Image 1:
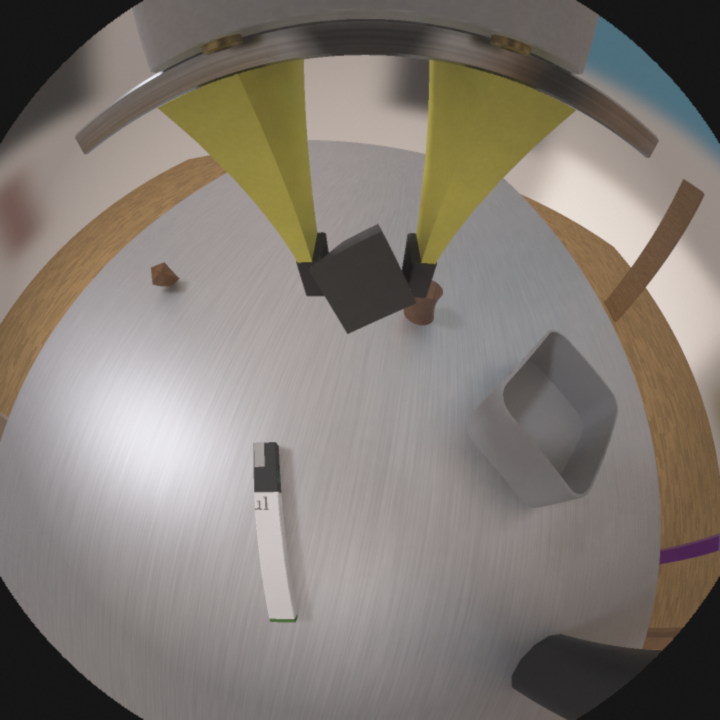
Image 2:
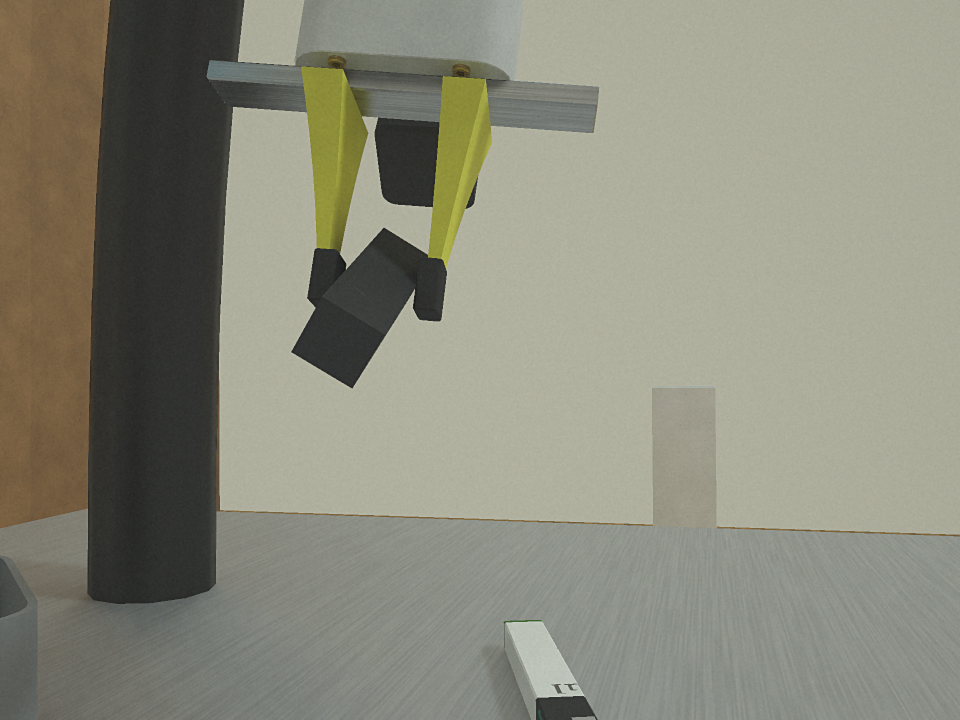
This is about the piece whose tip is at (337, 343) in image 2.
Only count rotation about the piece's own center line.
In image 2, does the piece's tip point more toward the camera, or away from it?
toward

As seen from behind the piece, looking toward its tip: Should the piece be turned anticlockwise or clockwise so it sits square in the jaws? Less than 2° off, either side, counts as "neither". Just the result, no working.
clockwise

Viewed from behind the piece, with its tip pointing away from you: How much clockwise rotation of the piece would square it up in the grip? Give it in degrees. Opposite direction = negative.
28

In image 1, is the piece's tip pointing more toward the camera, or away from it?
away
